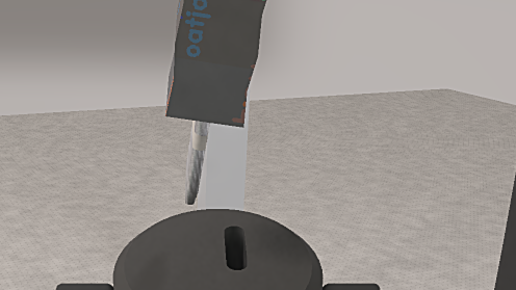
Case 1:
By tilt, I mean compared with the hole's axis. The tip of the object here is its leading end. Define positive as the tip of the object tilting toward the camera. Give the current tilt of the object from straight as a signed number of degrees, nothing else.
3
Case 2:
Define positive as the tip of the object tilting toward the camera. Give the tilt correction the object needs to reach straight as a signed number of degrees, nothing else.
-3
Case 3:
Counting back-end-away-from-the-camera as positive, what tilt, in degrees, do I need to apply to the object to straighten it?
-3 degrees
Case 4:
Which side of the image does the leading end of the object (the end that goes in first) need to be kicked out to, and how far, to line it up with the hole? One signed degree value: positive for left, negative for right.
-9°
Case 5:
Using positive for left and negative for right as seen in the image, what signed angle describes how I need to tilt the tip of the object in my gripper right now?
-9°
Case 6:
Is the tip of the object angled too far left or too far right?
Too far left
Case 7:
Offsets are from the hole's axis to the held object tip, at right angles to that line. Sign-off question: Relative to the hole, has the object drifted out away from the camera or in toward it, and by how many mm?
Out away from the camera, 3.1 mm
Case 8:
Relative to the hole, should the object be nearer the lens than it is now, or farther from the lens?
Nearer
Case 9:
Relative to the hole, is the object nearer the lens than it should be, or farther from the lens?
Farther
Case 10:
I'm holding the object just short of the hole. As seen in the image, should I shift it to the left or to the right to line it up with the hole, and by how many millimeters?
To the right, 8.2 mm
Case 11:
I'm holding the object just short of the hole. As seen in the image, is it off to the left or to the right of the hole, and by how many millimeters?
To the left, 8.2 mm
